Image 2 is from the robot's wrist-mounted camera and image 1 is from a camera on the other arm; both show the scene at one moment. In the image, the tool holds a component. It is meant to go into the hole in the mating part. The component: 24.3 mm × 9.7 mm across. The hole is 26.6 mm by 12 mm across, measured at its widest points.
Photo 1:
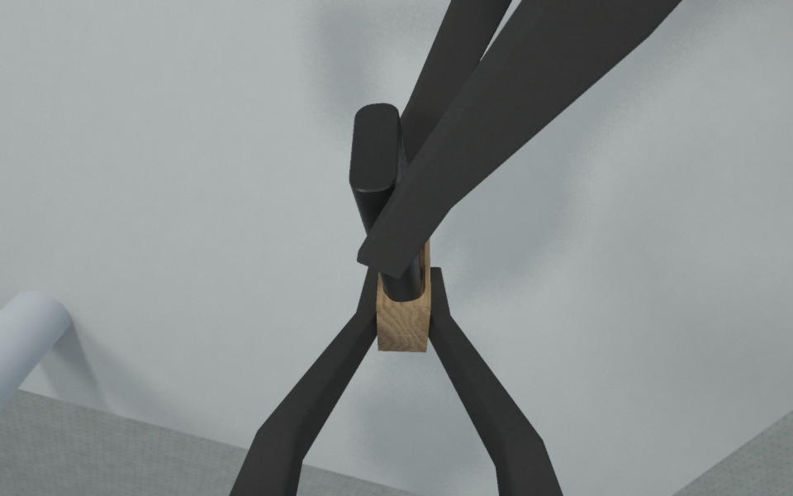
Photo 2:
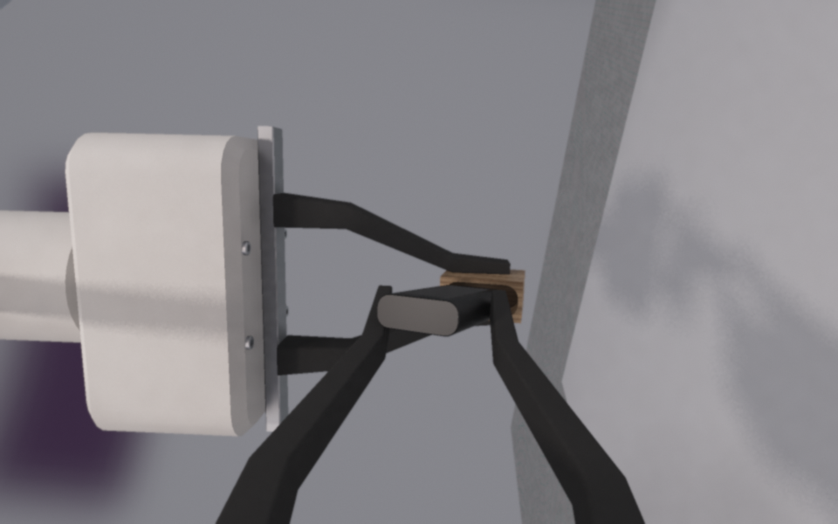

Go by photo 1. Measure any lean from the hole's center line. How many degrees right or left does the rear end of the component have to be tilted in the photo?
8° right.

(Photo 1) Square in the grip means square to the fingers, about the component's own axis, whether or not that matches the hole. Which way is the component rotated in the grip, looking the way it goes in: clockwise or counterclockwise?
clockwise

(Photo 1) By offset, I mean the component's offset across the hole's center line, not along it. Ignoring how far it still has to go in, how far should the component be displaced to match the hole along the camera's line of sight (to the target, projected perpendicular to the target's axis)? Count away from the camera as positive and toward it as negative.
+2.4 mm

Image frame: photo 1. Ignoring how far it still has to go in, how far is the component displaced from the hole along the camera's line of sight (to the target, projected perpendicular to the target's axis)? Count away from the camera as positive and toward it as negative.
-2.4 mm

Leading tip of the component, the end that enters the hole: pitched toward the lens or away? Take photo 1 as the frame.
Away

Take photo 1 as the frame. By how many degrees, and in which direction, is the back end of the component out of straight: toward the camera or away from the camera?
11°, toward the camera
